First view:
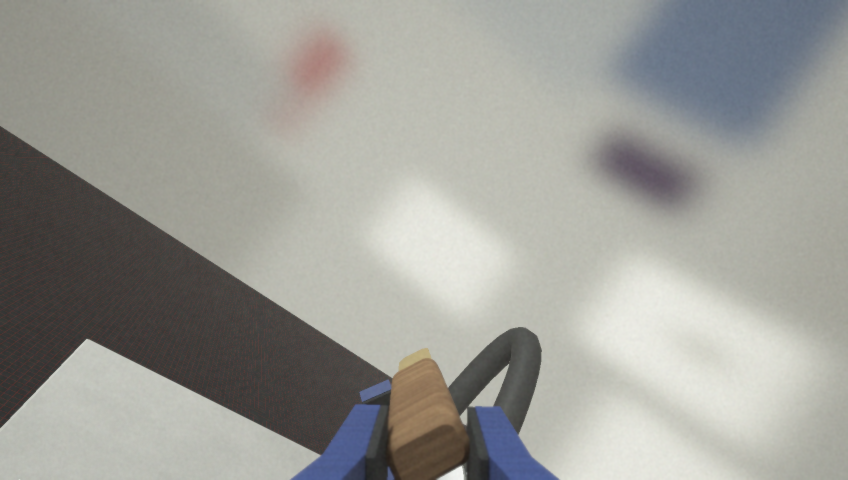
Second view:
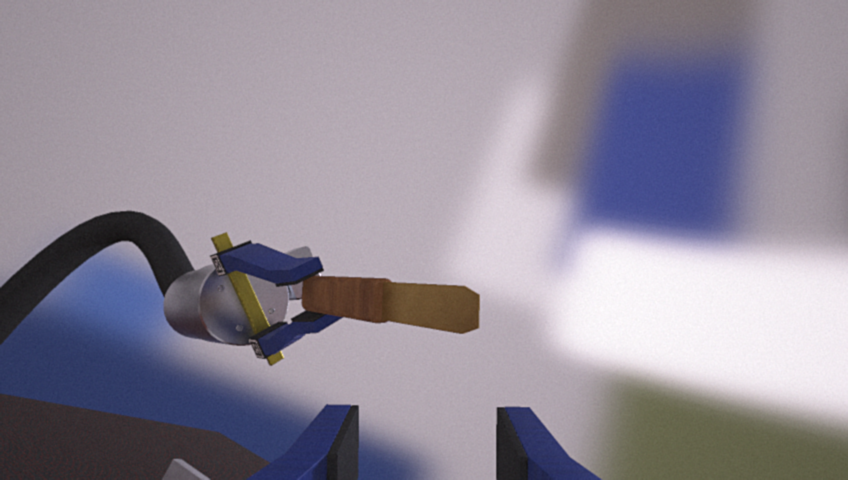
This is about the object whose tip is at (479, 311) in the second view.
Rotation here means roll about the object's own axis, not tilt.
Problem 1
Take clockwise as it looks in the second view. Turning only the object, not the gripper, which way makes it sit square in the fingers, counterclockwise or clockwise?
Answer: counterclockwise

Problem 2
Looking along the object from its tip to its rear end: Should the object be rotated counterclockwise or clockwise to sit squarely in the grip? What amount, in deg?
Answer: counterclockwise, 26.8°

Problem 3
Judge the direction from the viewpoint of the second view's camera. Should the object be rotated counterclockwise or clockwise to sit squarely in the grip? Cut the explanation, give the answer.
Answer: counterclockwise

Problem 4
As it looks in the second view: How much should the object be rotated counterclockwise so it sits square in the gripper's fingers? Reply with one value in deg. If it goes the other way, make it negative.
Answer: 26.8

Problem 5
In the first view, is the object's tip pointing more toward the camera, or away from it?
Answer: away
